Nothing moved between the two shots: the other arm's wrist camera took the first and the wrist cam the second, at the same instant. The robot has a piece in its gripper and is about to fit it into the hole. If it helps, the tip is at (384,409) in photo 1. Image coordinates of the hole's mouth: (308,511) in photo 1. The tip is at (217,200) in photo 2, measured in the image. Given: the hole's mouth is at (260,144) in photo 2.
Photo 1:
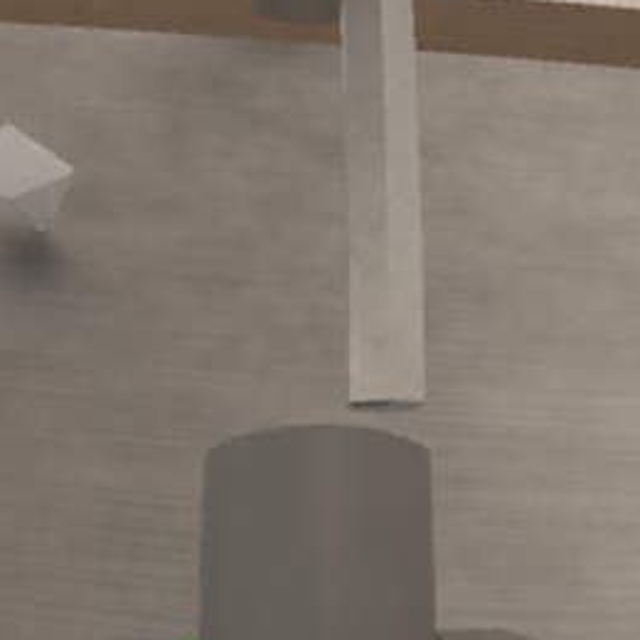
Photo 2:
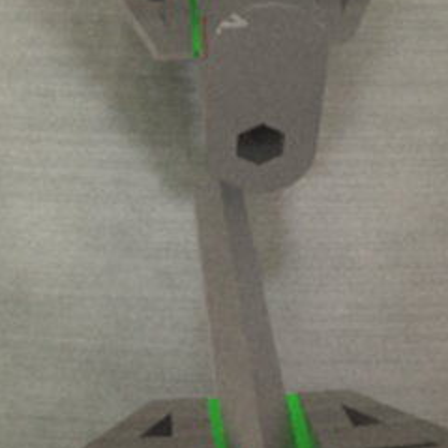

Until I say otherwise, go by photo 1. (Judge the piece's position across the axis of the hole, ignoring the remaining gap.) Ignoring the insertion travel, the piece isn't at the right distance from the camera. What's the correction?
Bring it closer to the camera.

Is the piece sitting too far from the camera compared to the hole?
Yes

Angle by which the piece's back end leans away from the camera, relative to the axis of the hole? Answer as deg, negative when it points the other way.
-13

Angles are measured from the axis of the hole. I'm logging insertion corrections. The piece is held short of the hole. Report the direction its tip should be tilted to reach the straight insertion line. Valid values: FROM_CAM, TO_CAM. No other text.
TO_CAM

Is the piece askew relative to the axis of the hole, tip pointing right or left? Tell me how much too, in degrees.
Left, 1°
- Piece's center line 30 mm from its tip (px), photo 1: (377,50)
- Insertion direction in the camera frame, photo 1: [-0.04, 0.84, -0.54]
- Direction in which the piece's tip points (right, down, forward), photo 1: [-0.03, 0.94, -0.33]
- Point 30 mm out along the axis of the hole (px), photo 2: (291,330)
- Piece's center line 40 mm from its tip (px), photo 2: (255,436)
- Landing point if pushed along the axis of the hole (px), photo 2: (212,153)
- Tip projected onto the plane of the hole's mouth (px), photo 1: (387,516)
